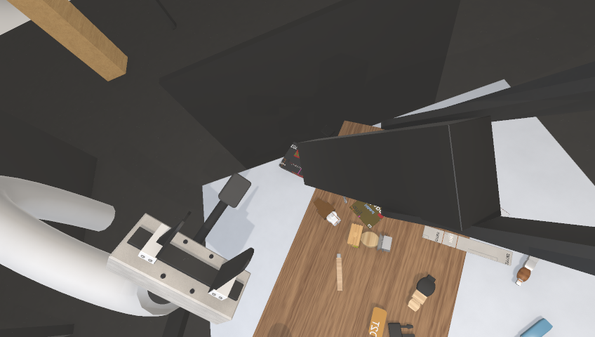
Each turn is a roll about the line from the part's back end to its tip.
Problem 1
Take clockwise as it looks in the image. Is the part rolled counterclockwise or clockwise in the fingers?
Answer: Counterclockwise

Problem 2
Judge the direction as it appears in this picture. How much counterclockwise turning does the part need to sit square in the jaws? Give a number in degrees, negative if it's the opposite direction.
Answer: -12.4

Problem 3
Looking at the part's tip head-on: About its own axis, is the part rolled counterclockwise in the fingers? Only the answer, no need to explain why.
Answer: No
